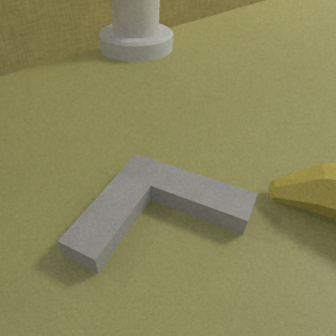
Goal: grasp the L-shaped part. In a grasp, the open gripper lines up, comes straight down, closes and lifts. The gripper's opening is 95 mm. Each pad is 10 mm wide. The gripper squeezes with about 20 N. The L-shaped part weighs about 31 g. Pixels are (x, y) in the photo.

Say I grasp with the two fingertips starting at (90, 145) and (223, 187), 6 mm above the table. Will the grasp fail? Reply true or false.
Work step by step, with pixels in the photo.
Way in: a finger hits the L-shaped part at (224, 183).
Answer: true
